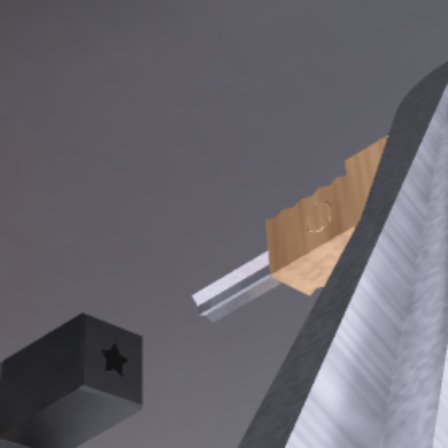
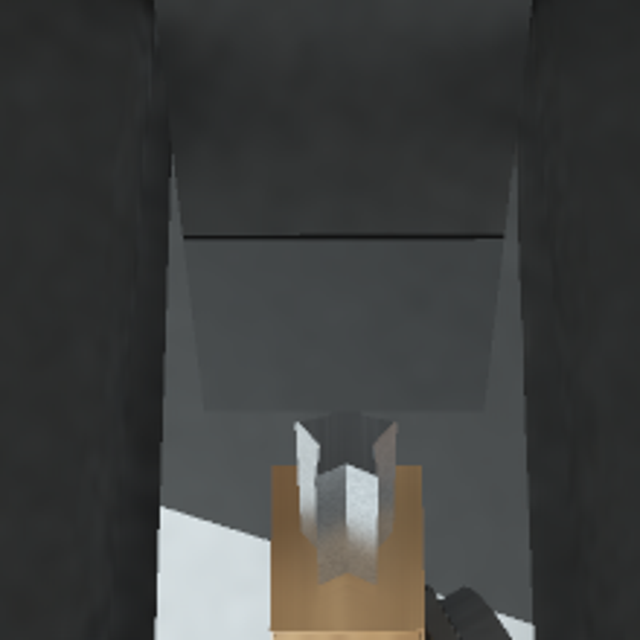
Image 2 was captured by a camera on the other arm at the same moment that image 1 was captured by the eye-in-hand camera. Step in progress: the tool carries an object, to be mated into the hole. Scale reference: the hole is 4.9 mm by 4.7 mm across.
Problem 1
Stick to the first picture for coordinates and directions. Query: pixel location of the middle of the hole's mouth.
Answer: (114, 359)
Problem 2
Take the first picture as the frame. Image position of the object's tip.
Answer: (204, 306)
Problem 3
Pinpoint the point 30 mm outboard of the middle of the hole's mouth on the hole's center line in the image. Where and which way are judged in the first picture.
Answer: (292, 255)
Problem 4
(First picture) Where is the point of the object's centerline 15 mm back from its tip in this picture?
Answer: (295, 253)
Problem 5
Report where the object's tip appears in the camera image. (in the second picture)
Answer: (346, 436)
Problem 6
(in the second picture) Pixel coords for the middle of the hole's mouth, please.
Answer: (343, 284)
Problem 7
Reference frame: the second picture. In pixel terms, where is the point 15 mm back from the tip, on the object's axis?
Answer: (347, 555)
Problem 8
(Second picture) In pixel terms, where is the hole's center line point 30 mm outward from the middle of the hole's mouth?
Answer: (344, 550)
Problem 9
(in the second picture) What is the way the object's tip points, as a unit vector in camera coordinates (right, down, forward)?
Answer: [0.00, -0.61, -0.79]
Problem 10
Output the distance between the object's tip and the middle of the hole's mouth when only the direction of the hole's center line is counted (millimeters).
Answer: 16
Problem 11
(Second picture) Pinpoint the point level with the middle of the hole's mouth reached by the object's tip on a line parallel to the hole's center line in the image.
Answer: (346, 283)
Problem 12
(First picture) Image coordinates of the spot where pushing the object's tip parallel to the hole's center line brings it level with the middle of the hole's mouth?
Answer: (114, 359)
